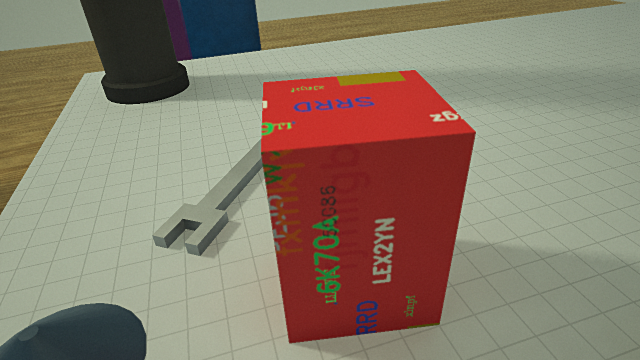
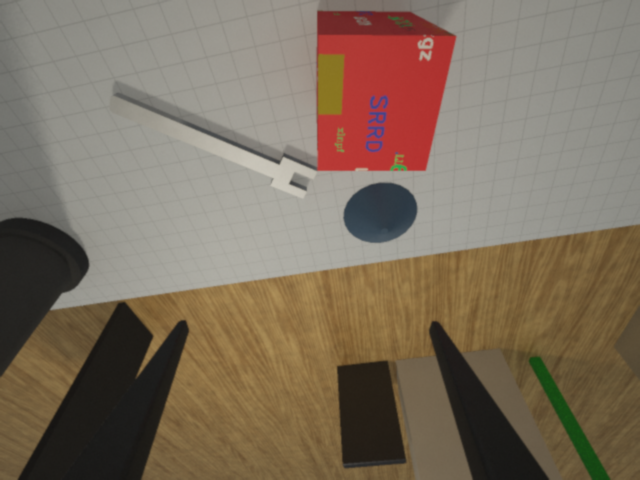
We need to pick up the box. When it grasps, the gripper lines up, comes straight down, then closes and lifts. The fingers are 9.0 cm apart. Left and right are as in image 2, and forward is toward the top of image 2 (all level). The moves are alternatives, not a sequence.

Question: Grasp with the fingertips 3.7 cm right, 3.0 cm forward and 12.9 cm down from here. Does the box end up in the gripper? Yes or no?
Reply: Yes

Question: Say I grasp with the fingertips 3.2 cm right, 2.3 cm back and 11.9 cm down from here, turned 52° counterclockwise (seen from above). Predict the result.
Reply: A finger hits the box on the way in.

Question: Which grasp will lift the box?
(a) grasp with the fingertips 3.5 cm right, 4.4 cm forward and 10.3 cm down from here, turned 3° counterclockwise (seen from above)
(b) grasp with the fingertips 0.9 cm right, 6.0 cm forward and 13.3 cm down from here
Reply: (a)

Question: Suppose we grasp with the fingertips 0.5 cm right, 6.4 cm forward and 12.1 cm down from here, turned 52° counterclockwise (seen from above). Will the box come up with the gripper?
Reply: No.

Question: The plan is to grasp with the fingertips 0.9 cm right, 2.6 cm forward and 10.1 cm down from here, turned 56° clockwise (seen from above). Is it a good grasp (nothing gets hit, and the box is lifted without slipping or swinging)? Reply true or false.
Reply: false
